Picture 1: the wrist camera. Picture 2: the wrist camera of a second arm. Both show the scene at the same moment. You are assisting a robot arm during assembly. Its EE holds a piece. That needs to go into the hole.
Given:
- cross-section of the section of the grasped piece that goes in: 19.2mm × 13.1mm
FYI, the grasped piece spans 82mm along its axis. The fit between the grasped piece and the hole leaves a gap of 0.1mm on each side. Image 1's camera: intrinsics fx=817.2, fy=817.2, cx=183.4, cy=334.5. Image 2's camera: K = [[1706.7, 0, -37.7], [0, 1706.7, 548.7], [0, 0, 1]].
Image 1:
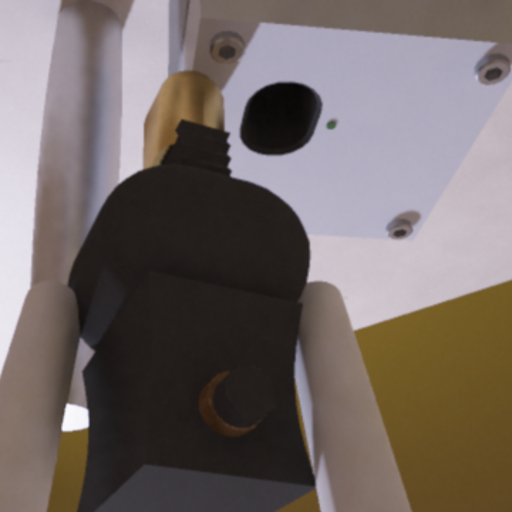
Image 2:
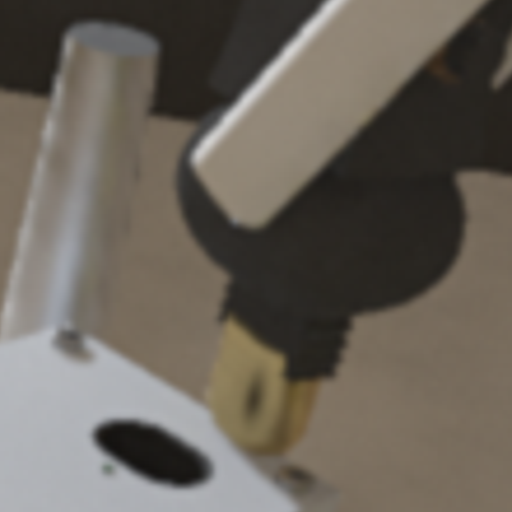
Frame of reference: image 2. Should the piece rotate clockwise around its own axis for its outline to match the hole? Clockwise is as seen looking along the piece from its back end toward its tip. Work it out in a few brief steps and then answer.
Across its tip, its midline runs from [224, 435] to [276, 428]
Matched to the hole, that would run from [230, 439] to [270, 423]
So it's rolled about 16° clockwise
So: No
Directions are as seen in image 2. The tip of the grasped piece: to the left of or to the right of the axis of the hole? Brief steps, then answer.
Tip at [250, 431], hole at [152, 452]
Gap along the axis ≈ 0.2 mm
Pushed straight in, it lands at [250, 432]
Its miss has a component of 89.4 px to the right
Scale that way ≈ 6.22 px/mm
Offset = 89.4 / 6.22 = 14.4 mm
So: Right
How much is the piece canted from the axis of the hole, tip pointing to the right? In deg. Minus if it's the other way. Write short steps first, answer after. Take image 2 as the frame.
Tip at [250, 431]
30 mm back along its center line: [299, 267]
If it were straight, that would be at [297, 266]
The difference has a component of 1.4 px to the right
At about 6.53 px/mm, that's 1.4 / 6.53 = 0.2 mm
Its back end leans asin(0.2 / 30) = 0° that way
So: 0
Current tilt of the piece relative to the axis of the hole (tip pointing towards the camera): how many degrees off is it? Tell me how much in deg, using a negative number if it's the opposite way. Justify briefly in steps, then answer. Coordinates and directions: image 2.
If it were straight, the piece would be seen about 62° from end-on
It's seen about 62° from end-on
Its back end leans 62 - 62 = 0°
So: 0
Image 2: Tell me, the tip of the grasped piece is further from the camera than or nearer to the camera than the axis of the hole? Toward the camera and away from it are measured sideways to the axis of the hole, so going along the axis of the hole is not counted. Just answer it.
Further
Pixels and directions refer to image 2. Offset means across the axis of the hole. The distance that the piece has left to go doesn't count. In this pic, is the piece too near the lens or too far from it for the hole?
Too far
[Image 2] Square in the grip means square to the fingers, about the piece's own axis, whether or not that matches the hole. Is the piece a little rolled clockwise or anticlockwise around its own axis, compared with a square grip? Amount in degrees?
22 degrees clockwise
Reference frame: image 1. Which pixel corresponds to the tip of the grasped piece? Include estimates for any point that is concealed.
[183, 99]
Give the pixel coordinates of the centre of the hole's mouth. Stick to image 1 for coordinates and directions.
[280, 120]
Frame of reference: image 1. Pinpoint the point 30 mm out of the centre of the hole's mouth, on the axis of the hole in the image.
[289, 245]
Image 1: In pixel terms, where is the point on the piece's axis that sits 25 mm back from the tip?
[183, 203]
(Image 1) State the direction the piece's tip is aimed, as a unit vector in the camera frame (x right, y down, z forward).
[0.00, -0.88, 0.48]
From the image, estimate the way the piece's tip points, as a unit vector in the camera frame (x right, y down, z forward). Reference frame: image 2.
[-0.15, 0.81, 0.57]
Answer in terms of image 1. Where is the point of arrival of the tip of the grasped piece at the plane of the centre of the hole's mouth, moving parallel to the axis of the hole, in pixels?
[183, 99]
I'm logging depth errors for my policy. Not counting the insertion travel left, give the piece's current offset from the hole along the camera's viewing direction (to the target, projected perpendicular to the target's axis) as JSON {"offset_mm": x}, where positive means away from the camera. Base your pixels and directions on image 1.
{"offset_mm": -7.6}
